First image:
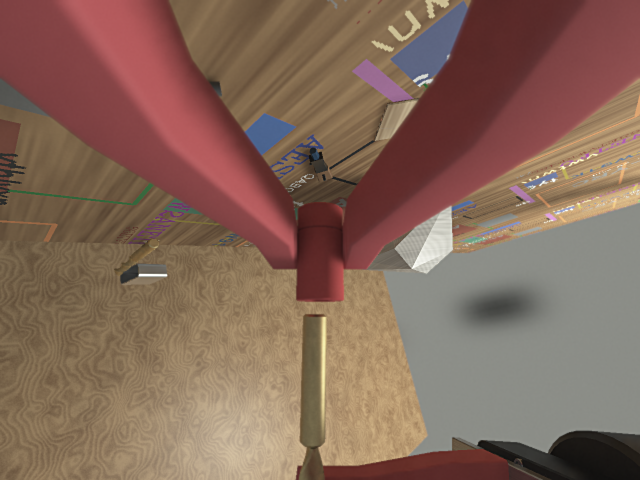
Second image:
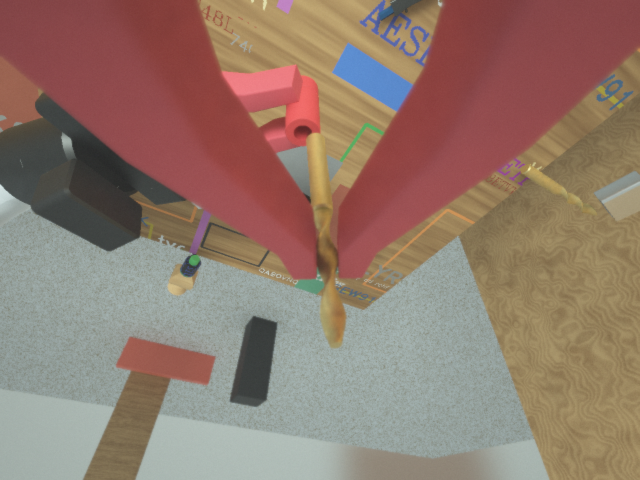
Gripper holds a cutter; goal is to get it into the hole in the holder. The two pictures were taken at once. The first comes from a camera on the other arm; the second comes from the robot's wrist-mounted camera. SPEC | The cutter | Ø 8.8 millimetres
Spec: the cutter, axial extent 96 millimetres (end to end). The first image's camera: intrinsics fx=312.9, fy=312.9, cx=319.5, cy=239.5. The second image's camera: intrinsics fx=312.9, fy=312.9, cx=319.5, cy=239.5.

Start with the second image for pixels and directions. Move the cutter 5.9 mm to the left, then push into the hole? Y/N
No. Tilt the cutter's rear end 2 degrees to the left, pivoting on its leading end. Then make that move, and push it straight in.
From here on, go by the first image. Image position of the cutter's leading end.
[314, 314]
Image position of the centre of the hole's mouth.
[320, 300]
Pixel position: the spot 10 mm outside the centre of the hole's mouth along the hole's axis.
[320, 329]
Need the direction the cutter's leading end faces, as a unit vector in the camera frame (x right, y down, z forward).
[0.02, -0.98, 0.21]
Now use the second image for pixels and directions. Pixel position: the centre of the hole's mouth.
[302, 133]
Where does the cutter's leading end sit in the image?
[315, 139]
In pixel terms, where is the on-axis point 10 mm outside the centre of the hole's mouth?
[303, 147]
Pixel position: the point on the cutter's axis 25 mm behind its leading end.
[319, 178]
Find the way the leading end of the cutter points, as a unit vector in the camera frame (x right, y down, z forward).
[-0.08, -0.85, 0.52]
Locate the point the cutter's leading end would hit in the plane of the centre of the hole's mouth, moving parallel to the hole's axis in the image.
[315, 132]
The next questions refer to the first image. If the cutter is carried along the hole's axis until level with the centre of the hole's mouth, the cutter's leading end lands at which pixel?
[314, 301]
